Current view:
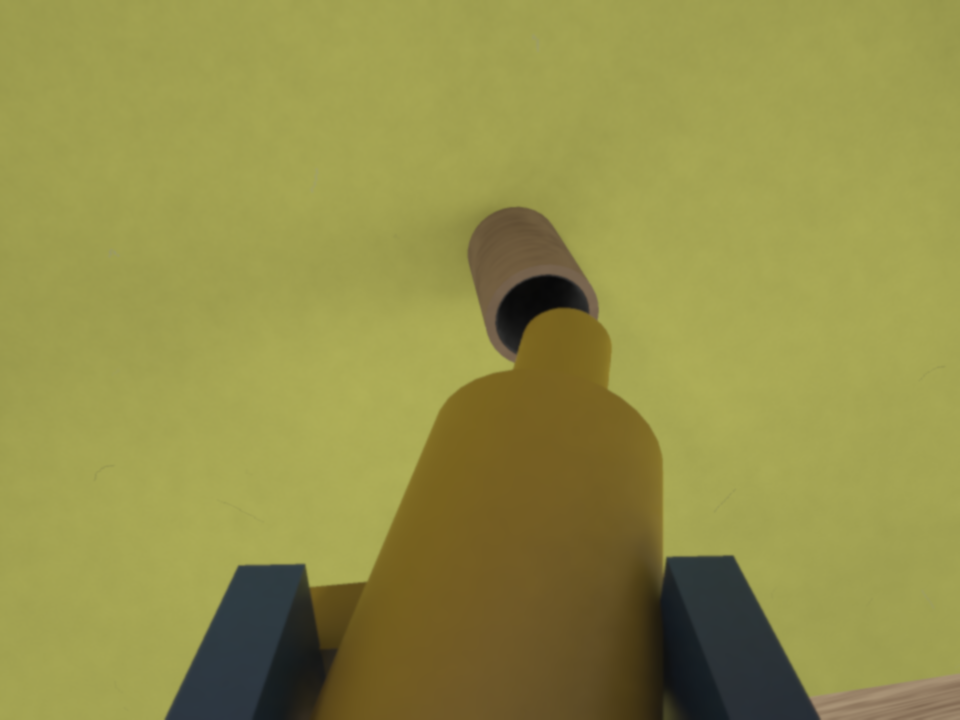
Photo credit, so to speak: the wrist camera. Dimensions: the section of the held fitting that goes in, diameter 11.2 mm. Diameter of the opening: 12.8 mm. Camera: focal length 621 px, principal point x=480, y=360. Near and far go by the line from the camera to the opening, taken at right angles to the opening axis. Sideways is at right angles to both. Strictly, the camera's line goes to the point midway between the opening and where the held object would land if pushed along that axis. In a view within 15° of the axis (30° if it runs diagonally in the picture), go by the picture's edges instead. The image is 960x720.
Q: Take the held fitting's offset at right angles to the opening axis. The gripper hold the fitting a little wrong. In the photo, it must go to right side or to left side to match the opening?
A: Left side
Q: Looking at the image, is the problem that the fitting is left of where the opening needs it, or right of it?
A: It's right of it.
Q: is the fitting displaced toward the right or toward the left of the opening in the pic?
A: toward the right
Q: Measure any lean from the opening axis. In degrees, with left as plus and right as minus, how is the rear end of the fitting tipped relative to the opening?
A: +21°
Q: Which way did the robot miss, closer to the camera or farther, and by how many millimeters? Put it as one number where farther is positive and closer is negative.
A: -1.0 mm
